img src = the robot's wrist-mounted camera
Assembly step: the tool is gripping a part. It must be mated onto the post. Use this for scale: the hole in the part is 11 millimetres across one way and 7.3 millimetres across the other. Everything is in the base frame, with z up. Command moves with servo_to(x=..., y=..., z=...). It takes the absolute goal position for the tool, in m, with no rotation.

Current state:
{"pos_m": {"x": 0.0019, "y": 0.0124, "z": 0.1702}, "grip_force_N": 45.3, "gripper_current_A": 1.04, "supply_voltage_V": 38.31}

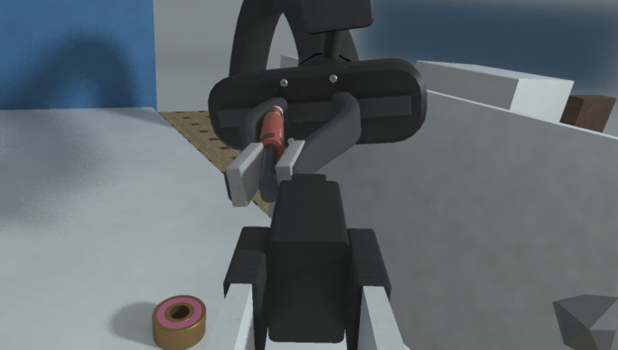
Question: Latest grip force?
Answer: 45.3 N
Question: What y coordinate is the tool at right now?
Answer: 0.0124
